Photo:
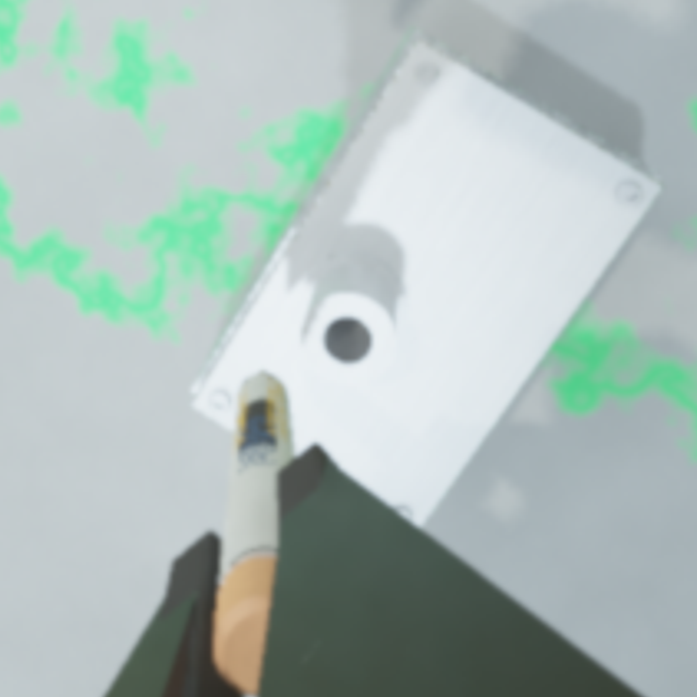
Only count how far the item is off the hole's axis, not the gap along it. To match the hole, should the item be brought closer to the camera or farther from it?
Closer
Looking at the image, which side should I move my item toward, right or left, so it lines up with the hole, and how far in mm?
Right, 15 mm
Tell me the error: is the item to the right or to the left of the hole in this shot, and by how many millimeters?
To the left, 15 millimeters
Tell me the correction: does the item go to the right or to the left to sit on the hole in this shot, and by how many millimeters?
To the right, 15 millimeters
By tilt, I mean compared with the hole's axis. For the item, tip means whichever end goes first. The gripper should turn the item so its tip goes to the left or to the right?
So the tip goes to the right.
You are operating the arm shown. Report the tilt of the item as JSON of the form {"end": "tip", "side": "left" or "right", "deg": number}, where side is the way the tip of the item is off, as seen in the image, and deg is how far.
{"end": "tip", "side": "left", "deg": 6}
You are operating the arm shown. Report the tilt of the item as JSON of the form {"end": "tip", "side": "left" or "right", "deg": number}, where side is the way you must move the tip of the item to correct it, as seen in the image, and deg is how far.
{"end": "tip", "side": "right", "deg": 6}
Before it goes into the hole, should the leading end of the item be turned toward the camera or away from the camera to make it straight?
toward
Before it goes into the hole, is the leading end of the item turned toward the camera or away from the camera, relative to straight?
away
